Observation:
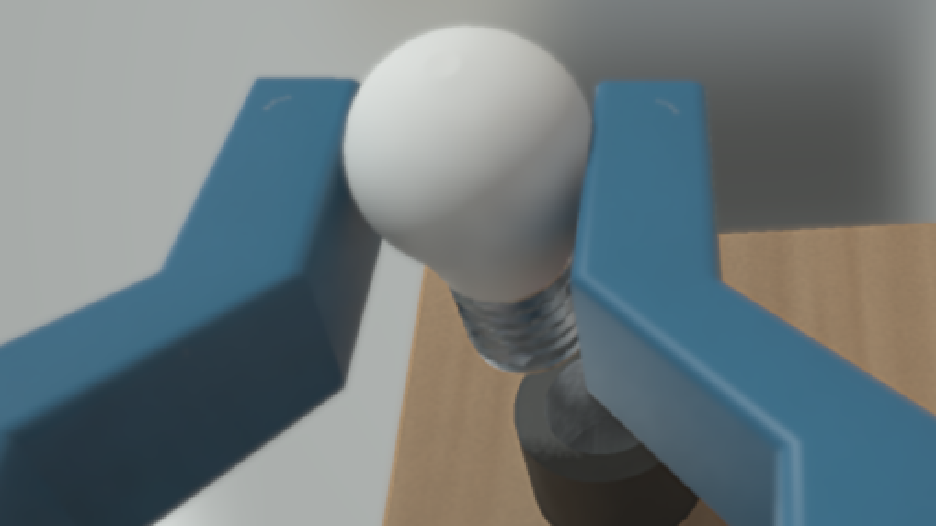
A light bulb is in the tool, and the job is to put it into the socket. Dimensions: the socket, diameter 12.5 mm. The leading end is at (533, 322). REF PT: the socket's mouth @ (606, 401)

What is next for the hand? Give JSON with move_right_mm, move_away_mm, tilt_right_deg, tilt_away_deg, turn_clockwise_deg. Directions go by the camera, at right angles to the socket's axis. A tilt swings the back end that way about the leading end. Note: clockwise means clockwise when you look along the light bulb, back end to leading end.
{"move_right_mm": 5.1, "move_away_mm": 0.7, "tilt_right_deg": 3, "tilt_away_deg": 3, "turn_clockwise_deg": 0}
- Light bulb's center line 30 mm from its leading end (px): (456, 105)
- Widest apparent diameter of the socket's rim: 124 px
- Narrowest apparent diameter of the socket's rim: 100 px
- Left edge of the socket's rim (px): (545, 416)
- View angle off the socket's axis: 36°
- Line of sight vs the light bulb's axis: 36°
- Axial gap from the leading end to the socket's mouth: 16 mm
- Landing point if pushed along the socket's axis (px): (557, 419)
